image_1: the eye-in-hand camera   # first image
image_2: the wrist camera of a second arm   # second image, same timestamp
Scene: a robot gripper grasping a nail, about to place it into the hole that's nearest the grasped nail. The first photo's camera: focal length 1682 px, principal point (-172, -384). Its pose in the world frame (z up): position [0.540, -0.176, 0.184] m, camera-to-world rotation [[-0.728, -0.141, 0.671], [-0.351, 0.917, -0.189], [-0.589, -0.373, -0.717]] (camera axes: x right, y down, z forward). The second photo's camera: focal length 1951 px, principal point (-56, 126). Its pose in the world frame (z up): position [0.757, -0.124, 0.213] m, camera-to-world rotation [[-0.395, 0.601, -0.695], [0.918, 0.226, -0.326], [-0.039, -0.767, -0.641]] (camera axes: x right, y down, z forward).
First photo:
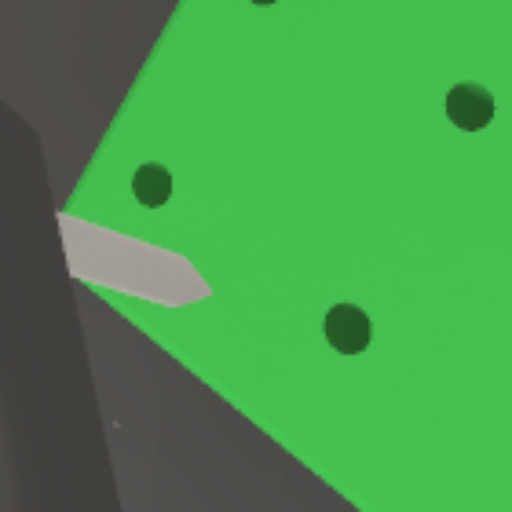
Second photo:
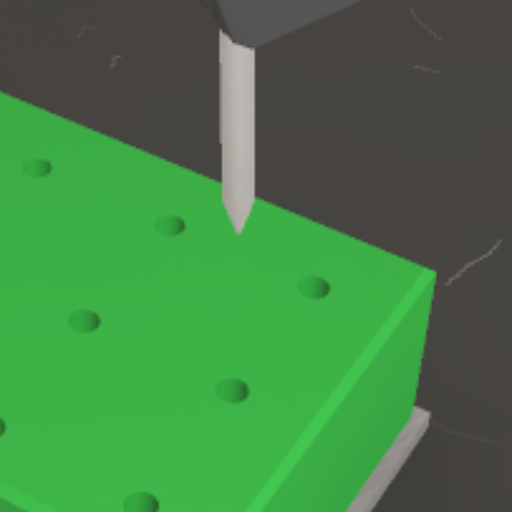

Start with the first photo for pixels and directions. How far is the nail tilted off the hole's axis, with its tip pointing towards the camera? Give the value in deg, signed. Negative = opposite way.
3

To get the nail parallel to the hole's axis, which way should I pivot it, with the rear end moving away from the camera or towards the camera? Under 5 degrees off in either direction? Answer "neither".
neither

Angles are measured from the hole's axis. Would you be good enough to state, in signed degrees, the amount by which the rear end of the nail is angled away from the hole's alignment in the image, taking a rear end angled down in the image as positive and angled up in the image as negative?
-3°
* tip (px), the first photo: (208, 291)
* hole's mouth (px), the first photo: (347, 328)
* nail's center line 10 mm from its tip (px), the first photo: (141, 269)
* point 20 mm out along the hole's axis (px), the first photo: (251, 310)
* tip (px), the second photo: (238, 232)
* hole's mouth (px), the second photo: (232, 390)
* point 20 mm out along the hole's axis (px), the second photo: (241, 273)
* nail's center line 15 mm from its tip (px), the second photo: (237, 136)
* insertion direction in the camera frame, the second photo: [0.04, 0.77, 0.64]
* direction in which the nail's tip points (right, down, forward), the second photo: [0.11, 0.73, 0.67]
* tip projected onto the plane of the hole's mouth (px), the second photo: (225, 392)
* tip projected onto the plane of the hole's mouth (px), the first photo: (343, 318)

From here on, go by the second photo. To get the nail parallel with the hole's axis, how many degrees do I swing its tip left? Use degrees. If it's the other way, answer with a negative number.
3
